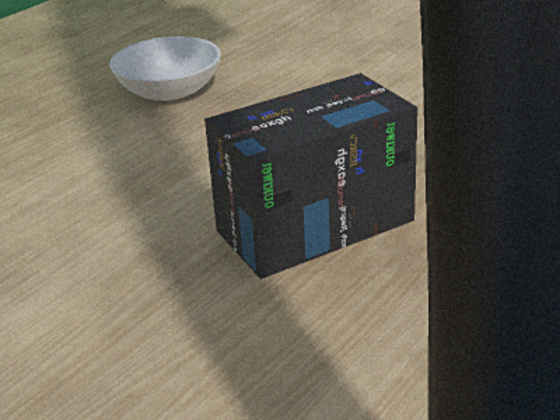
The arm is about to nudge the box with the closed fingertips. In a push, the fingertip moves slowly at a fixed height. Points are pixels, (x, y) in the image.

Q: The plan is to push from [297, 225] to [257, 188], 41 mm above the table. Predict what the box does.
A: It slides, and turns clockwise by about 25° (seen from above).
